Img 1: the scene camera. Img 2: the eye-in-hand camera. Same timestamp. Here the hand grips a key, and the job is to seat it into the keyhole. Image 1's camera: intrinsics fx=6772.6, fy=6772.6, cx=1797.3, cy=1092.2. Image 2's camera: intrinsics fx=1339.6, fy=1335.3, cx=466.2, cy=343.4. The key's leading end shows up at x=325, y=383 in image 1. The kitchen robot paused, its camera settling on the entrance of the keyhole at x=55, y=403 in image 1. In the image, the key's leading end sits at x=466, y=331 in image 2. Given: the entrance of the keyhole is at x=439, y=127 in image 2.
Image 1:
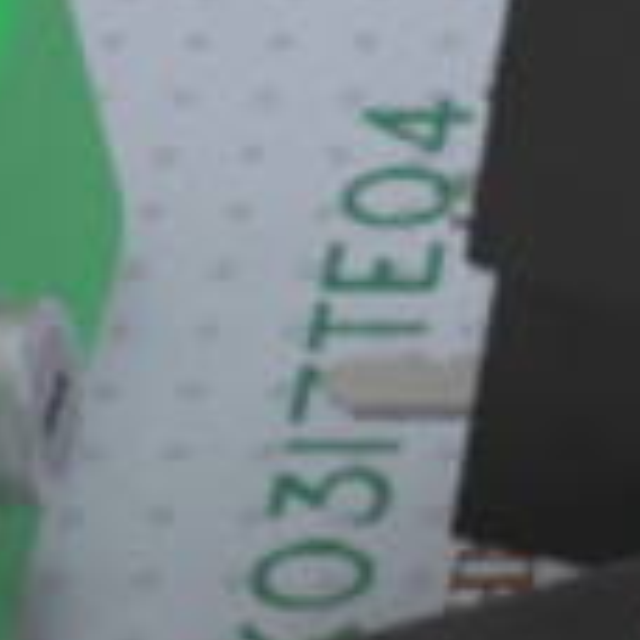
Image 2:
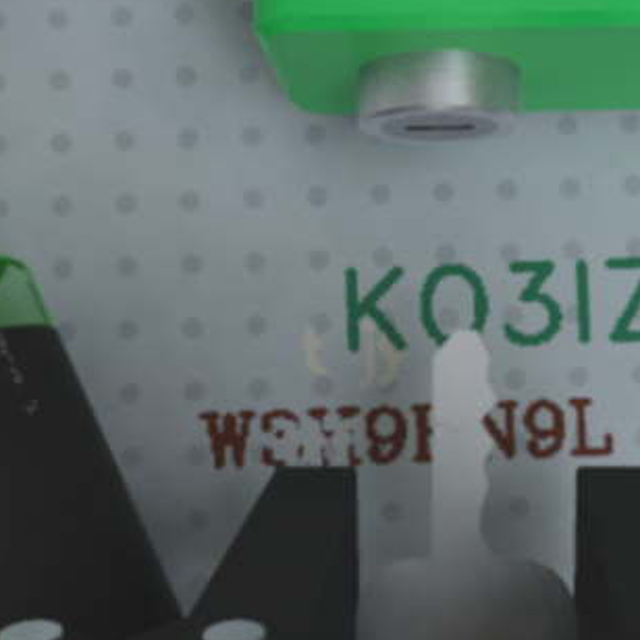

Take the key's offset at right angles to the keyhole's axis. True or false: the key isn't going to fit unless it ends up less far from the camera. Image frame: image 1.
True
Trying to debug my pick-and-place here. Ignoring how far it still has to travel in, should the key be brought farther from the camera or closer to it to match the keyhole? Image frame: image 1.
Closer
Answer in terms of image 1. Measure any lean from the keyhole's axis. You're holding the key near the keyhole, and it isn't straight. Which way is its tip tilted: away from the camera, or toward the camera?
away
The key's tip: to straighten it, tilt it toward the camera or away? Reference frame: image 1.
Toward, by 2.6°.
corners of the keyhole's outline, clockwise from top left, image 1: x=61, y=364, x=66, y=381, x=48, y=442, x=43, y=425
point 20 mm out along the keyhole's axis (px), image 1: x=281, y=406
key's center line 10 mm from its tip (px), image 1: x=437, y=382
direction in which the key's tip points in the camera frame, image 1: [-1.00, 0.00, 0.08]
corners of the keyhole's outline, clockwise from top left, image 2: x=405, y=126, x=474, y=125, x=473, y=129, x=406, y=130
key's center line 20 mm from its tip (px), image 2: x=466, y=509
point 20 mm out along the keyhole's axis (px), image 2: x=443, y=301
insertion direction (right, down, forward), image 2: [-0.02, -1.00, 0.06]
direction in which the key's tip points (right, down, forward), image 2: [0.00, -0.99, 0.11]
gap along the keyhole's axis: 23.4 mm
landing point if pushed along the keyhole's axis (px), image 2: x=462, y=126
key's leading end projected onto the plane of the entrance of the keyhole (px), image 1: x=60, y=379
